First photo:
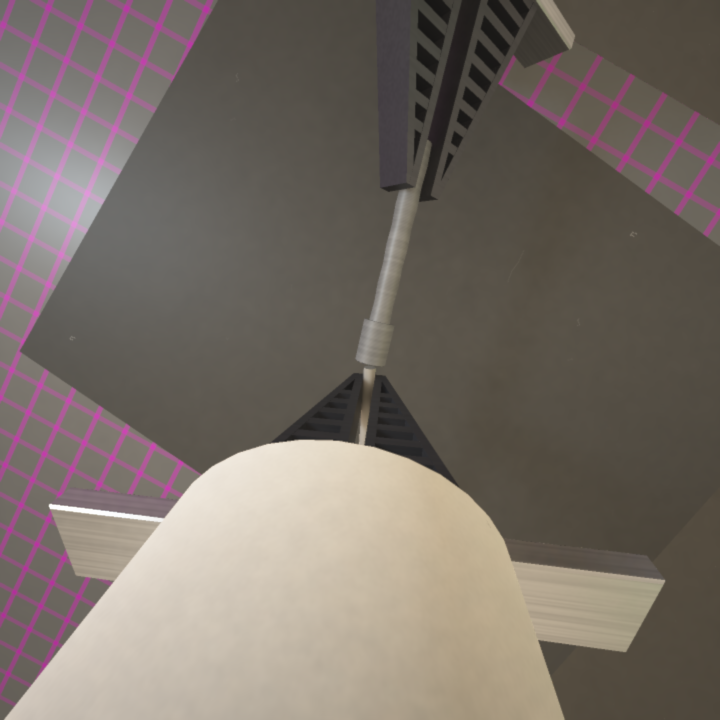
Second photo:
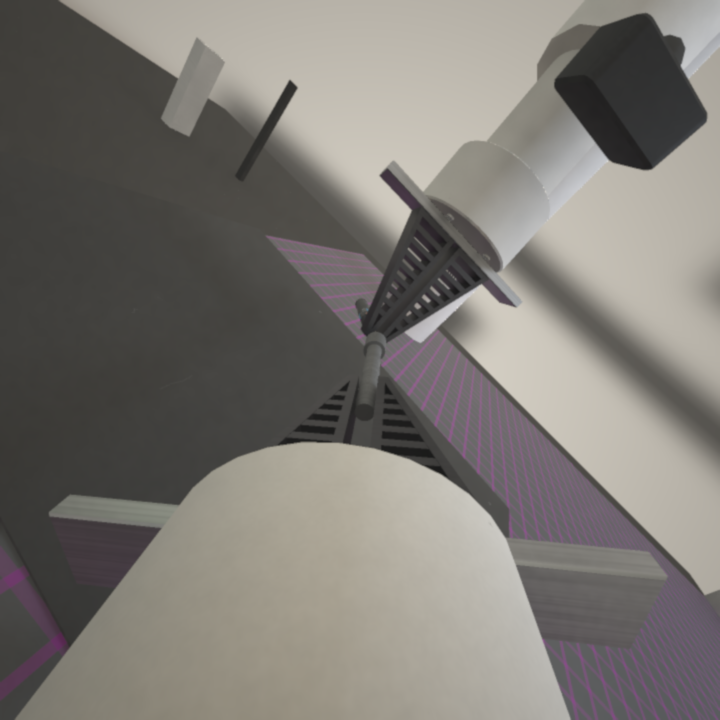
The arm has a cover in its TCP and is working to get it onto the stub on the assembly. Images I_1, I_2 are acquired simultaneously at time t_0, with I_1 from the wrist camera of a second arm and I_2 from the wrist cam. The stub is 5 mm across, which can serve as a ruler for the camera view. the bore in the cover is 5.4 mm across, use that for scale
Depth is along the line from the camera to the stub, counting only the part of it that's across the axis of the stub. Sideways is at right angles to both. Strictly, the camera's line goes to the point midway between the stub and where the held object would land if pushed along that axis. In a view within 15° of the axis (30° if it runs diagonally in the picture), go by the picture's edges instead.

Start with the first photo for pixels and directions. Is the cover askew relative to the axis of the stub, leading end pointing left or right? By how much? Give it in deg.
9 degrees left
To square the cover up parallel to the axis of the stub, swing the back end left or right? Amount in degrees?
9 degrees left
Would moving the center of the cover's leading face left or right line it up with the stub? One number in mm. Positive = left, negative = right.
0.0
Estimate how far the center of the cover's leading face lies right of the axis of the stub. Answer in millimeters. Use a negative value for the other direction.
0.0
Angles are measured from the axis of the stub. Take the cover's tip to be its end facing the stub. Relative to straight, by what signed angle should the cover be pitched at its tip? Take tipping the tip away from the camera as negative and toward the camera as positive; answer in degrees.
-6°
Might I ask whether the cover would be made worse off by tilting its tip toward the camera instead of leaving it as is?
Yes
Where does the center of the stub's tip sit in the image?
[369, 367]
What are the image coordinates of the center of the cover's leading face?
[370, 362]
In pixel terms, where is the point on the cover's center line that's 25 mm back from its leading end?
[383, 304]
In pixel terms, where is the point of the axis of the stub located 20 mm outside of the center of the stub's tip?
[372, 321]
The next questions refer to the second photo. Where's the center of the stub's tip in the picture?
[375, 340]
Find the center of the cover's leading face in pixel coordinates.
[375, 341]
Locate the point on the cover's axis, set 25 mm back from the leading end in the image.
[373, 355]
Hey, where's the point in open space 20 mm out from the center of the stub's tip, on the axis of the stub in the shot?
[379, 351]
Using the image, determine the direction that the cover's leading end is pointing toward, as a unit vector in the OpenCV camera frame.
[0.09, -0.36, 0.93]
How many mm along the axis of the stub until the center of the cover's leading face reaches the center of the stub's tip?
2.3 mm
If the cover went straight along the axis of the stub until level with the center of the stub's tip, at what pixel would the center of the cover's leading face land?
[375, 340]
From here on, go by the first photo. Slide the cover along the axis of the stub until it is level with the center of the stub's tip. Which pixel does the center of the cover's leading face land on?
[369, 367]
